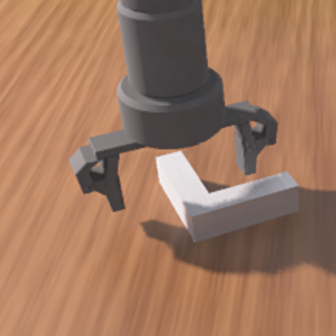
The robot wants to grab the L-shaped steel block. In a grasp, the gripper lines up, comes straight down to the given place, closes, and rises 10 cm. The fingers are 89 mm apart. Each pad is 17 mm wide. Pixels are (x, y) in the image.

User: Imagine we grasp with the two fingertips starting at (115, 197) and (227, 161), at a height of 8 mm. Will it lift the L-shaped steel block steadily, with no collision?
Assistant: Yes
